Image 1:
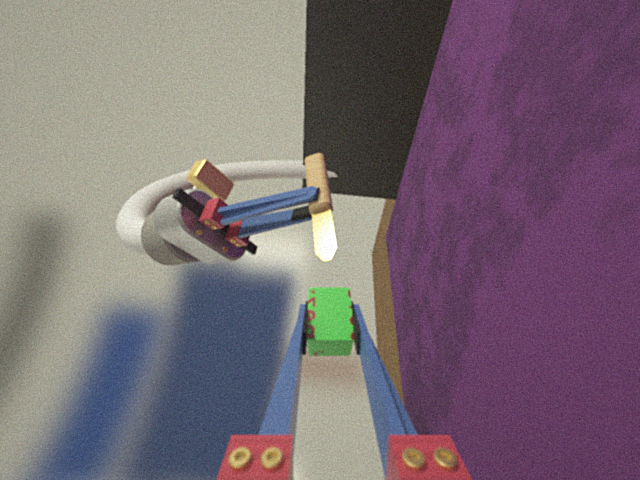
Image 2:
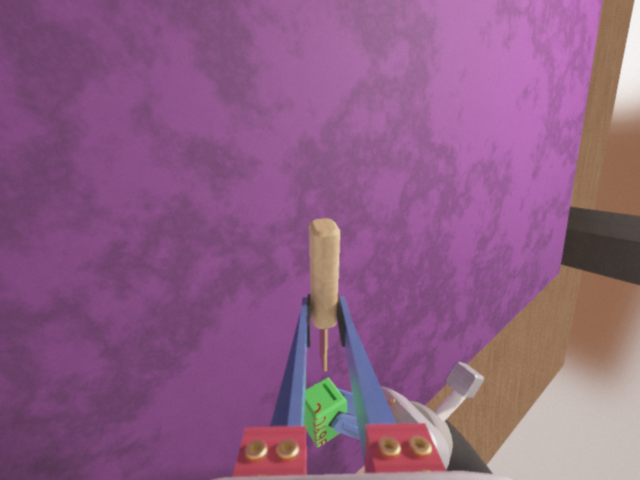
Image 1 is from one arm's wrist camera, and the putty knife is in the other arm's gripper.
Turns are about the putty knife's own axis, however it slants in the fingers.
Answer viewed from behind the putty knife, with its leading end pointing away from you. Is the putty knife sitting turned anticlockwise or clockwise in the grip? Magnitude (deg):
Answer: Anticlockwise, 11.5 degrees

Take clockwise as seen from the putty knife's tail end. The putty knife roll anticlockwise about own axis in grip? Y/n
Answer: Yes

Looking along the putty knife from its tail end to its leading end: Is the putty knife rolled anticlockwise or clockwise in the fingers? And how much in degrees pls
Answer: Anticlockwise, 11.5 degrees
